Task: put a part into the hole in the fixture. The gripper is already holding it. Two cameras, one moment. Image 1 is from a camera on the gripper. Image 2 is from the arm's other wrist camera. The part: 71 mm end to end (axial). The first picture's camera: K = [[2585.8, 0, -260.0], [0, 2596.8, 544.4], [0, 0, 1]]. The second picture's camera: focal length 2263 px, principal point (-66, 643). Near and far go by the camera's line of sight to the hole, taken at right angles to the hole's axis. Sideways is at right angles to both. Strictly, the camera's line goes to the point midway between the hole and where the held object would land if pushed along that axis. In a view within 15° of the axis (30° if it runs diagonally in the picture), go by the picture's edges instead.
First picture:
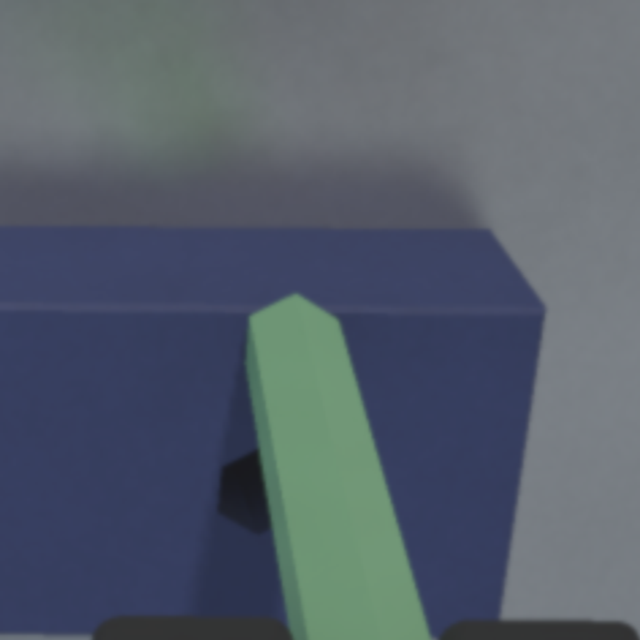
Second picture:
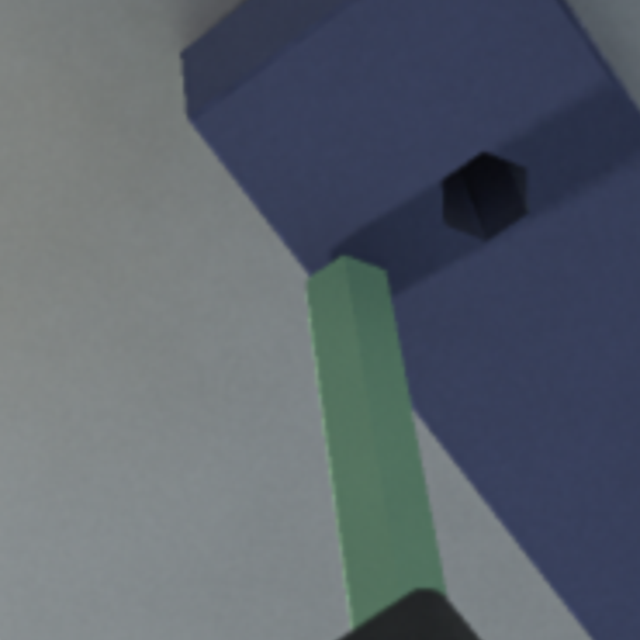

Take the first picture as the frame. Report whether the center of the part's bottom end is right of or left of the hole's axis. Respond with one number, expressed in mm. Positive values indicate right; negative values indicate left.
6.2
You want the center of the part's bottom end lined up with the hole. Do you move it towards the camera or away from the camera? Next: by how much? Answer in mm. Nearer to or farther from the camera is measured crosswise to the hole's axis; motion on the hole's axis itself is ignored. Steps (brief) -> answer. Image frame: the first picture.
The first picture: tip at (291, 342), hole at (262, 490)
The second picture: tip at (346, 294), hole at (485, 196)
Let g be the gap along the axis, d the offset away from the first picture's camera, and s the offset to the right in the first picture
s ≈ 6.2 mm
In the first picture it looks -9.5 mm out along the axis: 0.45 g + 0.89 d - 0.03 s = -9.5
In the second picture it looks 2.9 mm out along the axis: 0.38 g - 0.57 d - 0.72 s = 2.9
Solving: g = 2.1 mm, d = -11.5 mm
Answer: away, 11.5 mm
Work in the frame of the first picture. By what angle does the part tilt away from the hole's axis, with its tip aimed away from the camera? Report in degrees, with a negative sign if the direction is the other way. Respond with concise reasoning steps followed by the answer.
If it were straight, the part would be seen about 24° from end-on
It's seen about 17° from end-on
Its rear end leans 24 - 17 = 7° towards the camera, so its tip points away from the camera
Answer: 7
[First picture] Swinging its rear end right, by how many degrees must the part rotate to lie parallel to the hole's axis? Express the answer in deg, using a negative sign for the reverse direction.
4
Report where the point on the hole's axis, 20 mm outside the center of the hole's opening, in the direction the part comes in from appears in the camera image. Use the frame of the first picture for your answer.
(308, 610)
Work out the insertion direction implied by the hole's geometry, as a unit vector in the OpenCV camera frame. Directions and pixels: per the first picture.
[0.02, -0.44, 0.90]
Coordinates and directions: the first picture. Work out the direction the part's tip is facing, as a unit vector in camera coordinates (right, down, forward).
[0.13, -0.36, 0.92]
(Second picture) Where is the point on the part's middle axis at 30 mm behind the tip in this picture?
(382, 512)
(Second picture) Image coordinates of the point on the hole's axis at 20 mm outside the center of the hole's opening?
(524, 294)
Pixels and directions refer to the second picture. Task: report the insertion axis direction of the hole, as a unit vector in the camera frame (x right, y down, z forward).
[0.06, -0.53, 0.85]
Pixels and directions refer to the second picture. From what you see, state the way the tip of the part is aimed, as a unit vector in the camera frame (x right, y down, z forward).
[0.05, -0.64, 0.77]
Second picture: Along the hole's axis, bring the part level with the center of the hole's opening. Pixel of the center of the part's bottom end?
(344, 284)
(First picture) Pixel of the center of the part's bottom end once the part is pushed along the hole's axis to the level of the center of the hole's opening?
(286, 331)
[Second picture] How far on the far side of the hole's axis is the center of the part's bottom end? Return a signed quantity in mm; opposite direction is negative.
3.4
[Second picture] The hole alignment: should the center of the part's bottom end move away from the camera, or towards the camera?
towards
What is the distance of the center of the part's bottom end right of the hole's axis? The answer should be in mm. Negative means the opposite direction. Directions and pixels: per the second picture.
-12.7
